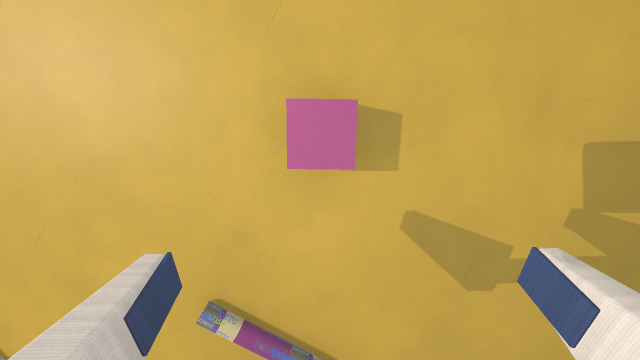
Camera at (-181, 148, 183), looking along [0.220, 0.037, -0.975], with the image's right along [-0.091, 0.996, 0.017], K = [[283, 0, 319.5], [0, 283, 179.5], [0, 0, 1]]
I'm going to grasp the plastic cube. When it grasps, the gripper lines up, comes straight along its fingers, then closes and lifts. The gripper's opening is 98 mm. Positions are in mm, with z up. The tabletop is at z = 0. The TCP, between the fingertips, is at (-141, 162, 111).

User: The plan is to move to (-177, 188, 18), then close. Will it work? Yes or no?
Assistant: No
